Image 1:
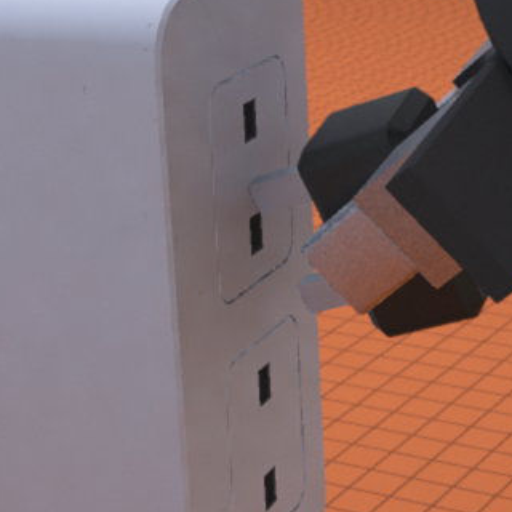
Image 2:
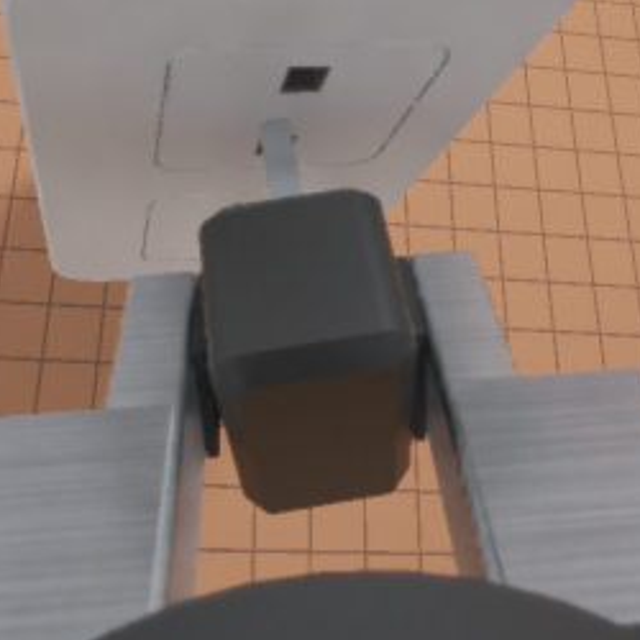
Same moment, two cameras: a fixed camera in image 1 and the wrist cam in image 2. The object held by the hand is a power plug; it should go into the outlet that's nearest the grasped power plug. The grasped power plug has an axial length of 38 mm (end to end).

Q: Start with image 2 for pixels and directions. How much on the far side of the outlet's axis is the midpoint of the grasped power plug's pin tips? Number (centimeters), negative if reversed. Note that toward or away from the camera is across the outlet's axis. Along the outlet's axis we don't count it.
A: 1.33
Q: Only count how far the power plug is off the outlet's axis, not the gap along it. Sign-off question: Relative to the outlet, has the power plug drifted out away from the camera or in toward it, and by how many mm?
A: Out away from the camera, 13.3 mm
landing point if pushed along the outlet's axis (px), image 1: (258, 244)
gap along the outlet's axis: 0.47 cm
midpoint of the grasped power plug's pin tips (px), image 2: (281, 182)
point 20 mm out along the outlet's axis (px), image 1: (352, 184)
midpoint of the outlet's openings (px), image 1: (253, 177)
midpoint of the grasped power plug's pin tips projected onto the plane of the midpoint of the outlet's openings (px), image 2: (278, 151)
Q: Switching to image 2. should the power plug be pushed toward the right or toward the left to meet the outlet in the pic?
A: toward the right
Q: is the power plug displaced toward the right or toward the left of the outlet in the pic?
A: toward the left
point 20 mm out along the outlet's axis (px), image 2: (305, 267)
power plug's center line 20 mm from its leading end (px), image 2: (302, 308)
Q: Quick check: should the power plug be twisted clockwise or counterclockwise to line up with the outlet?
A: clockwise
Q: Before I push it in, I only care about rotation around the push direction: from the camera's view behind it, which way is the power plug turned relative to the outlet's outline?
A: Counterclockwise
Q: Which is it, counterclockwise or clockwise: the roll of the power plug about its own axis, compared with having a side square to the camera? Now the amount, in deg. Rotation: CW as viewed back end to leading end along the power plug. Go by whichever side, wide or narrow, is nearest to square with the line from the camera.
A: 1 degree clockwise
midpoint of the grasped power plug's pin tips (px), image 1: (281, 246)
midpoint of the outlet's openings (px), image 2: (288, 115)
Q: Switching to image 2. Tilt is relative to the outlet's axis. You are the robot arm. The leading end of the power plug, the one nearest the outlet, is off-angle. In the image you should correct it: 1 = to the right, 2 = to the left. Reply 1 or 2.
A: 1
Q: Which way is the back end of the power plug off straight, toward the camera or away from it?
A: Toward the camera, by 19°.
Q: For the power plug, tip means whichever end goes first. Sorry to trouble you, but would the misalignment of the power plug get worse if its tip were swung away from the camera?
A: Yes
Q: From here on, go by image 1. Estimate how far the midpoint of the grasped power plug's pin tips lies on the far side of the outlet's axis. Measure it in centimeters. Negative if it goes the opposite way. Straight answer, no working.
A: 0.50
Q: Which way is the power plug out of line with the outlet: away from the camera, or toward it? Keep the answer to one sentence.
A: It is out of line away from the camera.
